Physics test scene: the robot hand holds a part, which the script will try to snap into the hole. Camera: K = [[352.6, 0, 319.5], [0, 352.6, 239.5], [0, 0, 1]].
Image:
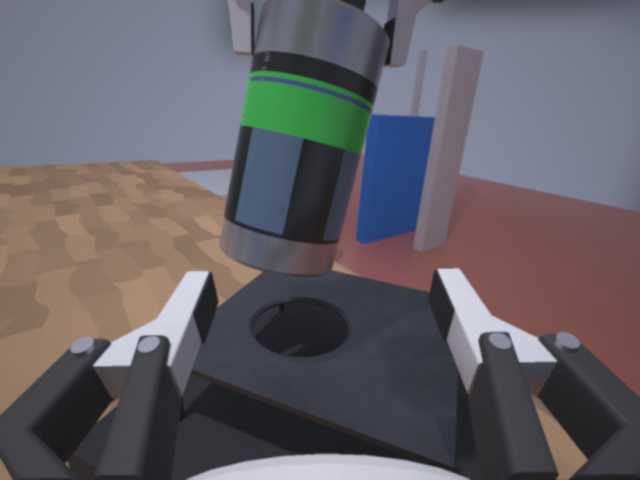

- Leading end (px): (276, 257)
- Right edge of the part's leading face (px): (327, 267)
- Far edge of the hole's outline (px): (300, 298)
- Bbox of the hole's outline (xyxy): [253, 298, 348, 354]
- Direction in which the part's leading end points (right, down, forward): [-0.23, 0.95, 0.20]
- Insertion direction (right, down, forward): [-0.06, 0.93, 0.36]
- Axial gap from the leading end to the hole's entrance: 50.7 mm
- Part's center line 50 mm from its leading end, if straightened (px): (278, 149)
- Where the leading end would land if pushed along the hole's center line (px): (274, 345)
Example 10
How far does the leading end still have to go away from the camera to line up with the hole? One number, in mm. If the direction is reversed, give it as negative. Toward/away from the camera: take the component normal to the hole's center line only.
20.1
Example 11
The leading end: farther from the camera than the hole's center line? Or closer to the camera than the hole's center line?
Closer
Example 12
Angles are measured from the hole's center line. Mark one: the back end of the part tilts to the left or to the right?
right
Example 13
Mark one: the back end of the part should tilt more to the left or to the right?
left
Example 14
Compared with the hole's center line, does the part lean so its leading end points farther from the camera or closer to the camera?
Closer
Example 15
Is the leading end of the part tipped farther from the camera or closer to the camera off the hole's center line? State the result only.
Closer
